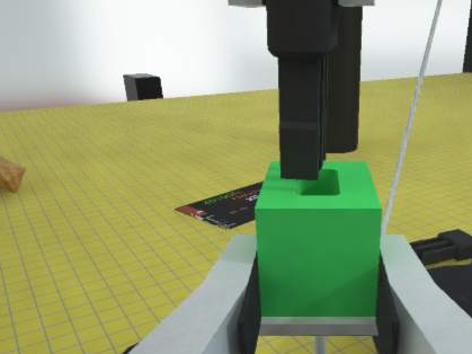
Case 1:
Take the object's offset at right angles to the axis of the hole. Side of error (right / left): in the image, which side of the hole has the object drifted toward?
Left
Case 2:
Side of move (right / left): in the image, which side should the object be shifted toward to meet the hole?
Right
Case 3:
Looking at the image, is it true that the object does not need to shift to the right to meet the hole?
No
